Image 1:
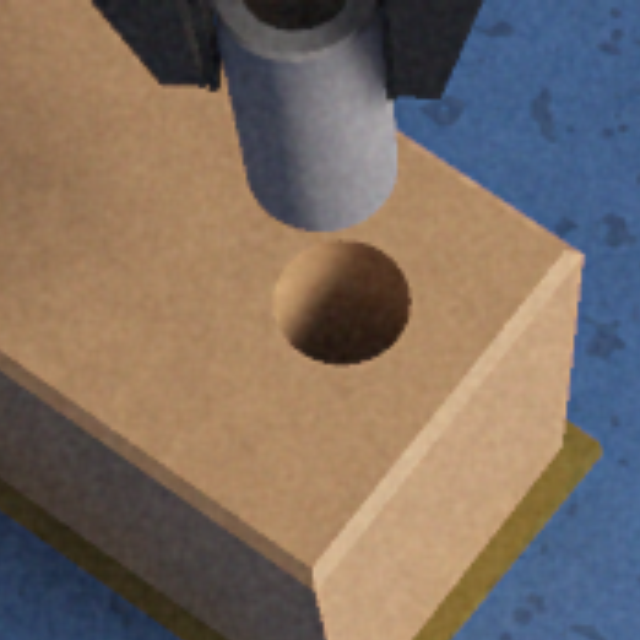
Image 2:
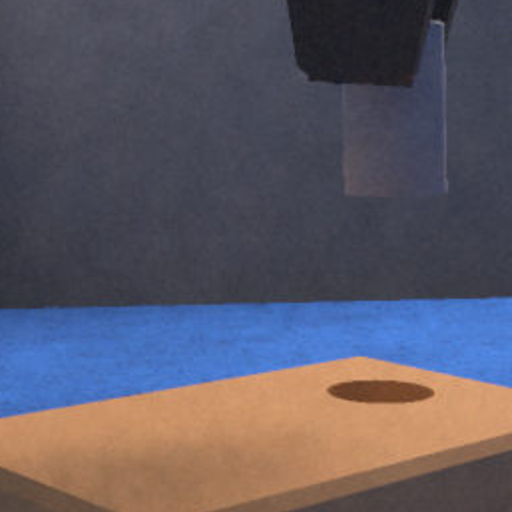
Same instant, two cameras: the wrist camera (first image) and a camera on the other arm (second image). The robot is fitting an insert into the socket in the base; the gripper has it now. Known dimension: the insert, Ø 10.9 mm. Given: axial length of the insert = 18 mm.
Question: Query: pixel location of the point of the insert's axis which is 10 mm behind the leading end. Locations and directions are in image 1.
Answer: (308, 70)
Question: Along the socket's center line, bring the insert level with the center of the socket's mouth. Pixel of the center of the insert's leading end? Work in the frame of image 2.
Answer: (390, 391)
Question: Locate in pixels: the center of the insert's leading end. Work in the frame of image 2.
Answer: (395, 192)
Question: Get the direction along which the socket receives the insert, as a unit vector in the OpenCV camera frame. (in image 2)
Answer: [-0.02, 1.00, -0.03]
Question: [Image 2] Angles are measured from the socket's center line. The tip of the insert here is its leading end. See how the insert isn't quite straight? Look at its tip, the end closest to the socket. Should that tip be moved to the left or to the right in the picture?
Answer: Left
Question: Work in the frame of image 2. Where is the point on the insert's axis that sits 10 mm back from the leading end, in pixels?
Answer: (394, 98)
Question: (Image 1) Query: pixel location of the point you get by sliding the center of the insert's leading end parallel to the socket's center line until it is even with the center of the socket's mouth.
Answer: (342, 314)
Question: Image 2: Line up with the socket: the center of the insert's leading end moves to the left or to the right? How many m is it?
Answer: 0.0011 m left
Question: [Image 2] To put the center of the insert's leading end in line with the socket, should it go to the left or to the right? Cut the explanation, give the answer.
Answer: left
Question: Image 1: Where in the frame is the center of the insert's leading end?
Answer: (321, 165)
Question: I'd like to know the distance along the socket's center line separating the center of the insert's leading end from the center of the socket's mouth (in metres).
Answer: 0.0210
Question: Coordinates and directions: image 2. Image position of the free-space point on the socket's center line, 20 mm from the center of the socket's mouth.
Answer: (385, 201)
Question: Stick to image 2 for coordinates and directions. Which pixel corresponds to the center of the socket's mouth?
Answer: (380, 391)
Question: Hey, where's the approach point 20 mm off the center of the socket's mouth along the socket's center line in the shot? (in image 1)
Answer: (322, 159)
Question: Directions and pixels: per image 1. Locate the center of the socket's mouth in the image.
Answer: (342, 302)
